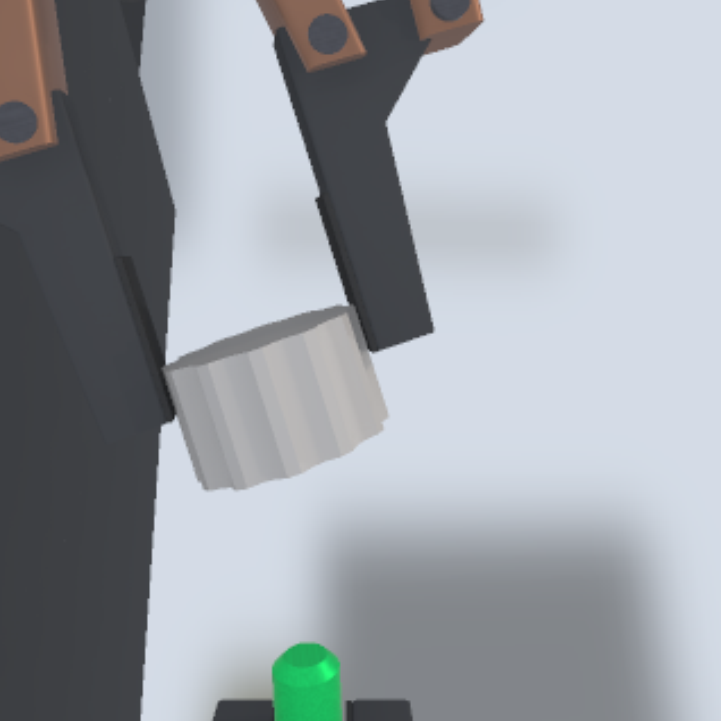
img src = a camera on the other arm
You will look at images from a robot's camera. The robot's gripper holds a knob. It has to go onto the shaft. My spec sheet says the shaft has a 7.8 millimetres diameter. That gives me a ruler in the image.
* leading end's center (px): (294, 447)
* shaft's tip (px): (305, 654)
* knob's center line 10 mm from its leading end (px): (269, 367)
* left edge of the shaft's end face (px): (283, 656)
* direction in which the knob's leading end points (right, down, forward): [0.30, 0.95, 0.02]
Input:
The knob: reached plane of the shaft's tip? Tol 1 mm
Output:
no
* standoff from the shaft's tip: 23 mm
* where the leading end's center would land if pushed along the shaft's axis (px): (303, 631)
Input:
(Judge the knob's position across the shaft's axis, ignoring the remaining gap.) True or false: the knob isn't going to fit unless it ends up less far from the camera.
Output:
True
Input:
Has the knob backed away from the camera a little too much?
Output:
Yes
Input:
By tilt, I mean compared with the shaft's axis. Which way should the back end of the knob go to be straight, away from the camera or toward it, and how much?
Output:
Toward the camera, 4 degrees.
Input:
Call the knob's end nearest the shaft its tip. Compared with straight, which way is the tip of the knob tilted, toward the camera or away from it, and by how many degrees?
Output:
Toward the camera, 4°
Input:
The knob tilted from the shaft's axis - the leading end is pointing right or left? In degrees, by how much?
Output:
right, 15°
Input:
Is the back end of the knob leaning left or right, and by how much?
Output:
Left, 15°
